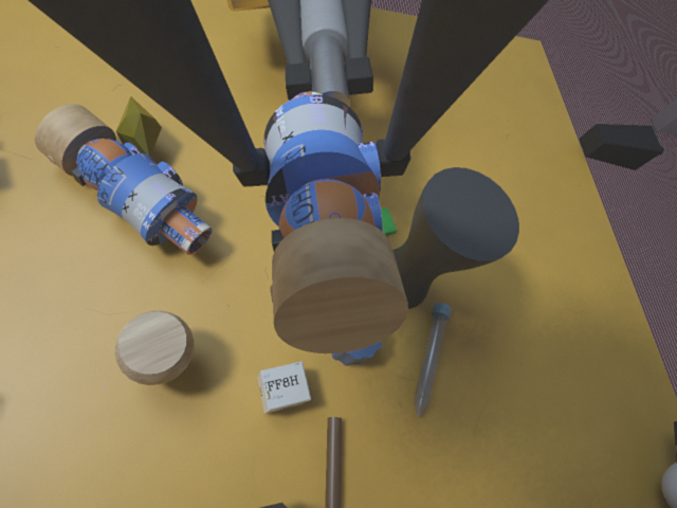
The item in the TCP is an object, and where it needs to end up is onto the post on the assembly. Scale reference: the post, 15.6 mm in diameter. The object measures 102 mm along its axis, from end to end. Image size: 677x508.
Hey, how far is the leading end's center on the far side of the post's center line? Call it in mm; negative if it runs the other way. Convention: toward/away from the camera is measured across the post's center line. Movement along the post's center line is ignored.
0.5
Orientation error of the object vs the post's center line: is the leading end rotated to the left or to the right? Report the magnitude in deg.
3° left
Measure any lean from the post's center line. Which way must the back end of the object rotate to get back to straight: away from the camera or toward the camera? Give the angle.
Away from the camera, 8°
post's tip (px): (331, 107)
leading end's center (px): (309, 113)
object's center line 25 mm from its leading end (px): (315, 148)
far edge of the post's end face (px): (332, 122)
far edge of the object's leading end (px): (312, 133)
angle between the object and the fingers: 57°
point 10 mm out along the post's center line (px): (333, 122)
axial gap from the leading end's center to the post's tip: 2.4 mm
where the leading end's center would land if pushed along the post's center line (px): (309, 109)
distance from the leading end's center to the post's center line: 9.5 mm
